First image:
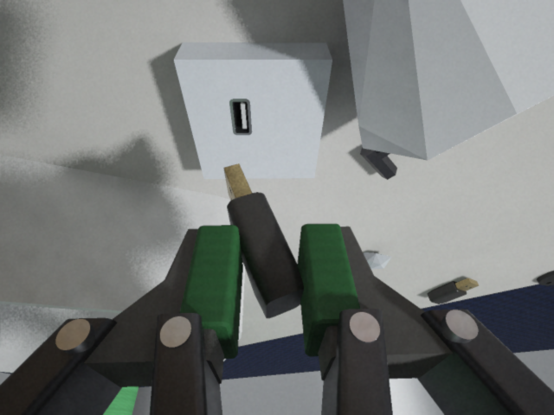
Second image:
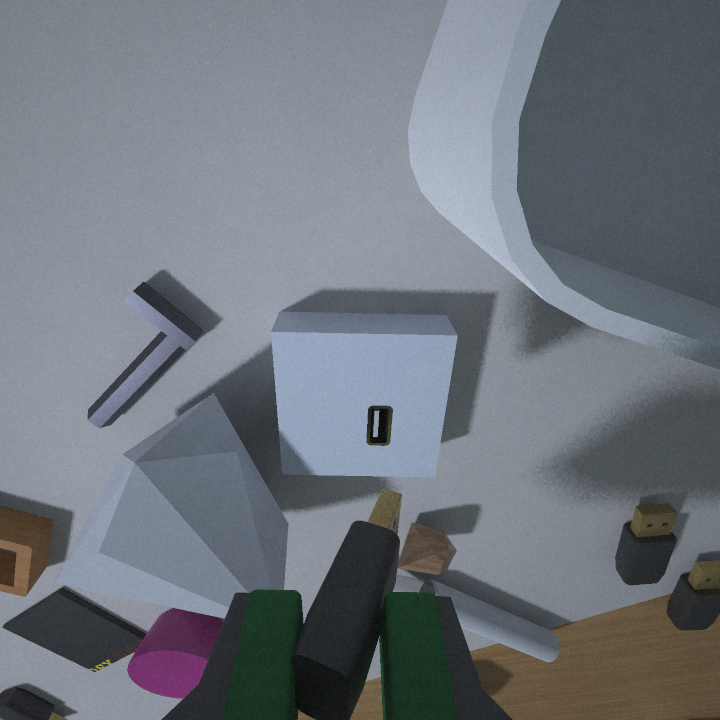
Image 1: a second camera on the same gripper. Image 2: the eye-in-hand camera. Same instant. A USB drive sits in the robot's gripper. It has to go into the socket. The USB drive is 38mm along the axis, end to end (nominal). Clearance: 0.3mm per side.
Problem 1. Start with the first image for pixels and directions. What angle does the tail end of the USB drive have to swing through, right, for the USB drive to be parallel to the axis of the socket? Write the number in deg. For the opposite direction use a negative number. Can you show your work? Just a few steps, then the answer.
Tip at (233, 179)
30 mm back along its center line: (271, 272)
If it were straight, that would be at (222, 275)
The difference has a component of 48.8 px right
At about 4.48 px/mm, that's 48.8 / 4.48 = 10.9 mm
Its tail end leans asin(10.9 / 30) = 21° that way, so its tip points left
=> -21
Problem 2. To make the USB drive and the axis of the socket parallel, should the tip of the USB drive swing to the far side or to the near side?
far side
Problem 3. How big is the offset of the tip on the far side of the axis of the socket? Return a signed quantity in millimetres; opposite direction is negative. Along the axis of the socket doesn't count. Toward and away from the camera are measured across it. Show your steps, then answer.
The first image: tip at (233, 179), socket at (241, 118)
The second image: tip at (390, 511), socket at (379, 426)
Let g be the gap along the axis, d the offset away from the first image's camera, and s the offset to the right in the first image
s ≈ -0.4 mm
In the first image it looks 16.9 mm out along the axis: 0.53 g + 0.85 d = 16.9
In the second image it looks 19.0 mm out along the axis: 0.62 g - 0.75 d - 0.24 s = 19.0
Solving: g = 31.1 mm, d = 0.5 mm
=> 0.5
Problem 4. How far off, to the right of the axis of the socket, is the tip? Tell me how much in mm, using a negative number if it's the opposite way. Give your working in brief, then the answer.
Tip at (233, 179), socket at (241, 118)
Gap along the axis ≈ 31.1 mm
Pushed straight in, it lands at (239, 119)
Its miss has a component of 1.2 px left
Scale that way ≈ 2.84 px/mm
Offset = 1.2 / 2.84 = 0.4 mm
=> -0.4
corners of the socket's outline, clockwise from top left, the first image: (232, 101), (247, 101), (249, 133), (235, 133)
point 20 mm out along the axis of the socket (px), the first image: (237, 153)
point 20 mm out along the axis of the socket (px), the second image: (384, 476)
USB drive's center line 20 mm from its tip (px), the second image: (360, 586)
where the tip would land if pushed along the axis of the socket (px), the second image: (381, 424)
